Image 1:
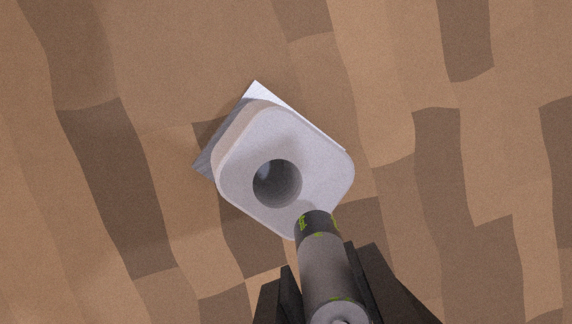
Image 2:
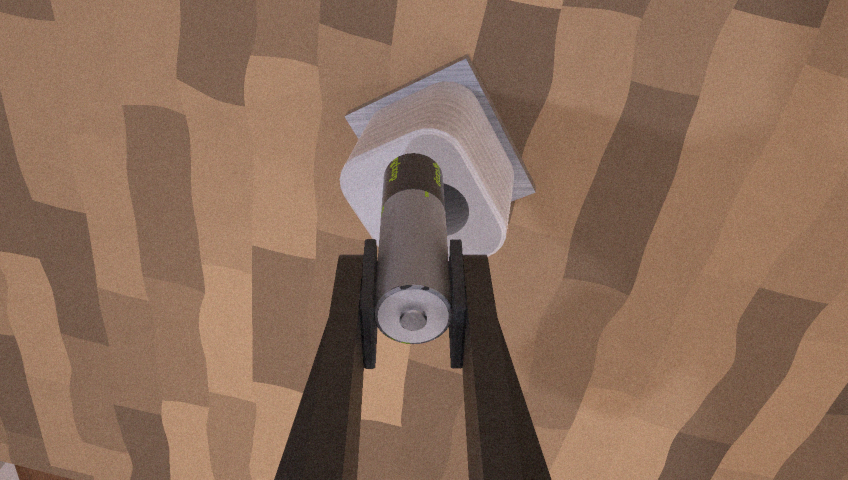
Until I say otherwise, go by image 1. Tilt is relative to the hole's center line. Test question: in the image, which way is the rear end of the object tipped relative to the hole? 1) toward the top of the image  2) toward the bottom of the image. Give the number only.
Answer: 2

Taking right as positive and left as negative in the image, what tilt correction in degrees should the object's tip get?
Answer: -10°

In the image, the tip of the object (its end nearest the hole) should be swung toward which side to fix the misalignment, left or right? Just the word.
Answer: left

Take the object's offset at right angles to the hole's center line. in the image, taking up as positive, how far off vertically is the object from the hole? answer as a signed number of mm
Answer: -12.8 mm

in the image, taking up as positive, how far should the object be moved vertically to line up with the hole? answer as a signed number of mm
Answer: +12.8 mm

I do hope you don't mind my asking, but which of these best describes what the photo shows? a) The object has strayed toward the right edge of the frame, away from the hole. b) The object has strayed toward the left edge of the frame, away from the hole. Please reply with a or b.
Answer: a
